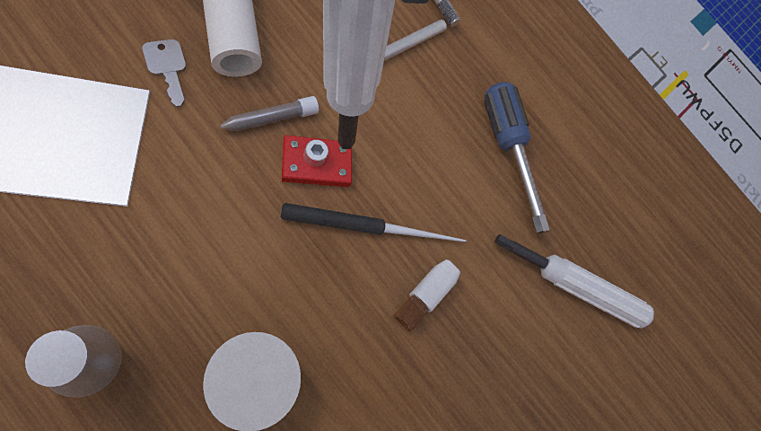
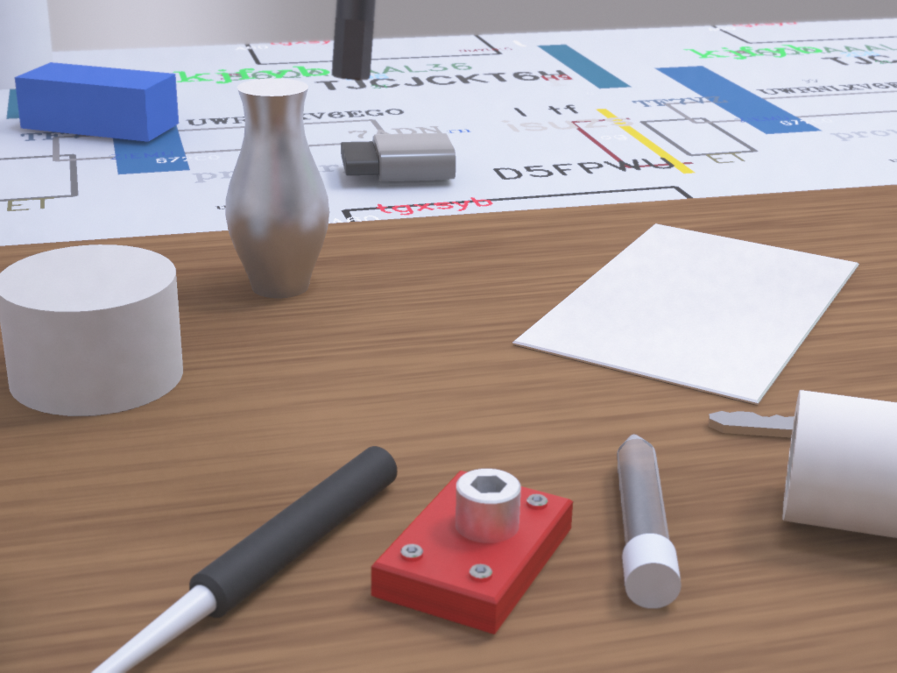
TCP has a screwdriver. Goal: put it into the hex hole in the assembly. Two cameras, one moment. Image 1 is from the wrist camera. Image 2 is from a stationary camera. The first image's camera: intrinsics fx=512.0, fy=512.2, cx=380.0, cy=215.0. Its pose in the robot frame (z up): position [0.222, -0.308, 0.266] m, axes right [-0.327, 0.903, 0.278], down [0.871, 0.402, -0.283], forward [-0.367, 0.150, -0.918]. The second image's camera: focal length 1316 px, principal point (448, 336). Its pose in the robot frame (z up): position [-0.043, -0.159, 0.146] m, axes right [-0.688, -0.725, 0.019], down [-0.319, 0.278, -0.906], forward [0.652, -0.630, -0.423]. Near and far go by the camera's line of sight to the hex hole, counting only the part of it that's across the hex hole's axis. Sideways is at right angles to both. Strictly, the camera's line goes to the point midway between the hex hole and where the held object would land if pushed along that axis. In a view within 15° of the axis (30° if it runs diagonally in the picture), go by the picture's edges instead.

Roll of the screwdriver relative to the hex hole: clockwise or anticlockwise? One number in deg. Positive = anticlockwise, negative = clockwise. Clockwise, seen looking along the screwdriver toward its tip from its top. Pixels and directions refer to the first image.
0

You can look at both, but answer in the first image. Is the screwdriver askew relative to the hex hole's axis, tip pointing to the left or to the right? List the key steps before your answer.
Tip at (346, 142)
50 mm back along its center line: (352, 70)
If it were straight, that would be at (383, 71)
The difference has a component of 28.6 px to the left
At about 3.47 px/mm, that's 28.6 / 3.47 = 8.2 mm
Its top leans asin(8.2 / 50) = 9° that way, so its tip points to the right
Final answer: right

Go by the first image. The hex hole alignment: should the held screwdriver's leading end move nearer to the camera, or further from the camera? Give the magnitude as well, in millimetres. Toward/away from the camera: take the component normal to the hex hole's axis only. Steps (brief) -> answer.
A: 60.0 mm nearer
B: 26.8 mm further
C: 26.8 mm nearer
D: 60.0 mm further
The first image: tip at (346, 142), hex hole at (317, 149)
The second image: tip at (350, 78), hex hole at (488, 484)
Let g be the gap along the axis, d the offset away from the first image's camera, and s the offset to the right in the first image
s ≈ 10.3 mm
In the first image it looks 6.9 mm out along the axis: 0.43 g + 0.9 d - 0.04 s = 6.9
In the second image it looks 68.3 mm out along the axis: 0.85 g - 0.37 d - 0.37 s = 68.3
Solving: g = 73.2 mm, d = -26.8 mm
Final answer: B

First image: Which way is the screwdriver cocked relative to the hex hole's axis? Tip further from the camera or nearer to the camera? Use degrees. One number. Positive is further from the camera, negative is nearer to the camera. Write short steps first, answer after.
Tip at (346, 142)
50 mm back along its center line: (352, 70)
If it were straight, that would be at (383, 71)
The difference has a component of 10.5 px nearer to the camera
At about 2.87 px/mm, that's 10.5 / 2.87 = 3.7 mm
Its top leans asin(3.7 / 50) = 4° that way, so its tip points further from the camera
Final answer: 4
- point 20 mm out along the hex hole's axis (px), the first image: (323, 133)
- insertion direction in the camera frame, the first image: [-0.28, 0.28, 0.92]
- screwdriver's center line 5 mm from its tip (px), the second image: (352, 49)
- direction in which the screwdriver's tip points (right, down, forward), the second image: [-0.09, 0.96, 0.27]
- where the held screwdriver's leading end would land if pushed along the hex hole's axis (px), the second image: (355, 447)
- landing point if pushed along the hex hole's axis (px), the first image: (315, 201)

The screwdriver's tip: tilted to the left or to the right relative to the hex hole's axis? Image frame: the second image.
left

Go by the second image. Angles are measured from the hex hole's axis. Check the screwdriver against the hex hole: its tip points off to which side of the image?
Left

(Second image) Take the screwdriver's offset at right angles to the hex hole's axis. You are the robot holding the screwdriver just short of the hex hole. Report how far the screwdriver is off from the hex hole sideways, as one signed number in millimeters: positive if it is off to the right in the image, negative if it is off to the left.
-25.6 mm

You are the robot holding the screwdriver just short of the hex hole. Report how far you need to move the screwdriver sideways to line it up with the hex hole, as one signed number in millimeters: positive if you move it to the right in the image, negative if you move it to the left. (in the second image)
+25.6 mm
